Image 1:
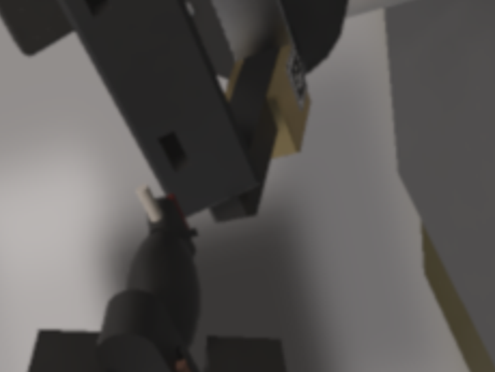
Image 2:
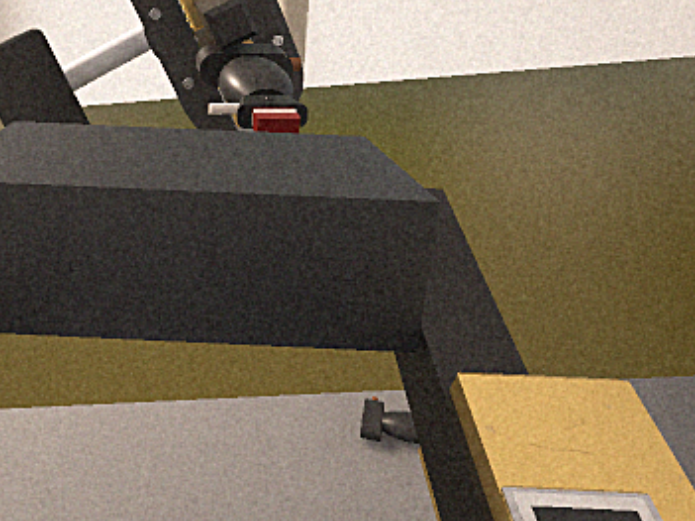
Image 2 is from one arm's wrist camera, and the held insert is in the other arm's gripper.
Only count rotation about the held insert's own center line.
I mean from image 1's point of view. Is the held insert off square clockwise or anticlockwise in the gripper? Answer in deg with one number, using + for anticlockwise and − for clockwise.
+26
